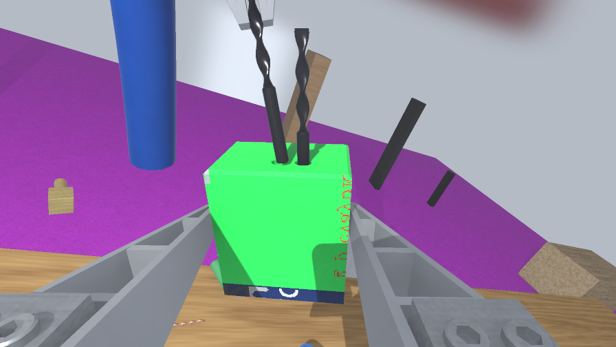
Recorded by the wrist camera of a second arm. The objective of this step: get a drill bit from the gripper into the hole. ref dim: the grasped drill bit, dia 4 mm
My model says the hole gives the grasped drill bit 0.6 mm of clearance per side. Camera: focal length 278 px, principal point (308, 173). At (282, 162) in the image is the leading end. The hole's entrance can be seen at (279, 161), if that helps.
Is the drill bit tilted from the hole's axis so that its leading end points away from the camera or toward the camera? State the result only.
Toward

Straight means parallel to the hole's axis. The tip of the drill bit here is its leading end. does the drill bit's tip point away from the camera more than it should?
no

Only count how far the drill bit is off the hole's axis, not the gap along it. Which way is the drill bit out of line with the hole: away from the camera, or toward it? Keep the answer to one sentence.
It is out of line toward the camera.

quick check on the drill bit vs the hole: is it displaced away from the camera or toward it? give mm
toward the camera, 3 mm

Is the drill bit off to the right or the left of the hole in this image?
The right

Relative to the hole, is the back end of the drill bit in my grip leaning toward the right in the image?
No

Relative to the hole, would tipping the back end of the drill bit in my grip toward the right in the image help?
Yes

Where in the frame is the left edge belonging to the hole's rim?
(271, 161)

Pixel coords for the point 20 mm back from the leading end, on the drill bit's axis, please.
(270, 97)

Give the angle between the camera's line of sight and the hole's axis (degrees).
68

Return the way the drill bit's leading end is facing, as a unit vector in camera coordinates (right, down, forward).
[0.16, 0.95, 0.25]

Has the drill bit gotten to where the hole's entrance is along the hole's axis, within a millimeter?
Yes

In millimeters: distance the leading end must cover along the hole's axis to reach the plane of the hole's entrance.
1 mm

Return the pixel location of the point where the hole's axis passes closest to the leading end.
(279, 159)

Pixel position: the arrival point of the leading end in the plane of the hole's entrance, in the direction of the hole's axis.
(283, 164)
